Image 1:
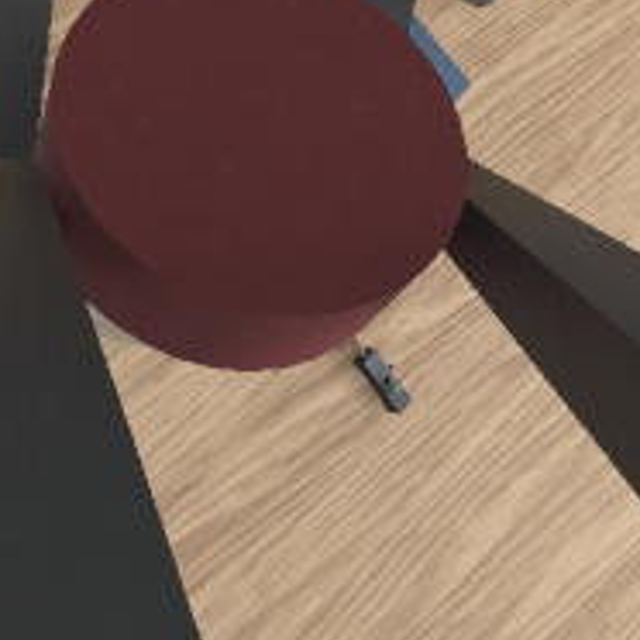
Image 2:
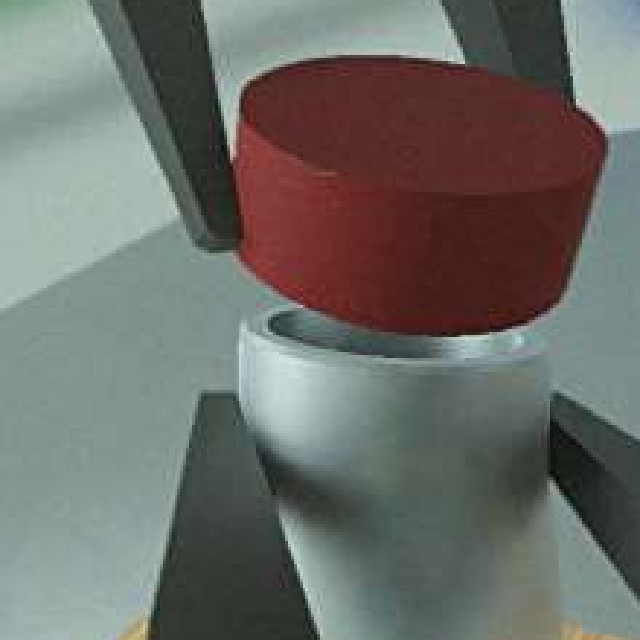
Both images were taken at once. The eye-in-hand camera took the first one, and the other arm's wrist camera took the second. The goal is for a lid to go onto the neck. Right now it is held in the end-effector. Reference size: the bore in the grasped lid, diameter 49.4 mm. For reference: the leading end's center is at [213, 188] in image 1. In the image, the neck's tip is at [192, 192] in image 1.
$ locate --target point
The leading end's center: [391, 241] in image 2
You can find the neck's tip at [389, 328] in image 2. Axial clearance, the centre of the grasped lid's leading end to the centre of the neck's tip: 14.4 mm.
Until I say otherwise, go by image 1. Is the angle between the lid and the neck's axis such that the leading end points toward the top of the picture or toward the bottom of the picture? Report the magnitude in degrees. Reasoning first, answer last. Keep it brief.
Leading end at [213, 188]
20 mm back along its center line: [249, 123]
If it were straight, that would be at [248, 183]
The difference has a component of 60.9 px toward the top of the picture
At about 7.81 px/mm, that's 60.9 / 7.81 = 7.8 mm
Its back end leans asin(7.8 / 20) = 23° that way, so its leading end points toward the bottom of the picture
So: 23° down
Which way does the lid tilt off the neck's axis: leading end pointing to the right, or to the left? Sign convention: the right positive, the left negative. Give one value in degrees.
-3
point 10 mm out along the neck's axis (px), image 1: [205, 190]
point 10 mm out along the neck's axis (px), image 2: [391, 267]
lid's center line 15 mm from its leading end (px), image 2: [407, 156]
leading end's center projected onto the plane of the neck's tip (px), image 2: [388, 328]
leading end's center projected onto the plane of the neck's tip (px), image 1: [193, 192]
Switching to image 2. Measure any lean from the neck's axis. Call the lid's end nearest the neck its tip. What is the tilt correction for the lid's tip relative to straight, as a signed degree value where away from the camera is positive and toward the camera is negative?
-22°
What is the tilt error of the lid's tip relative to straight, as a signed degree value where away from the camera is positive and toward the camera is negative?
+22°
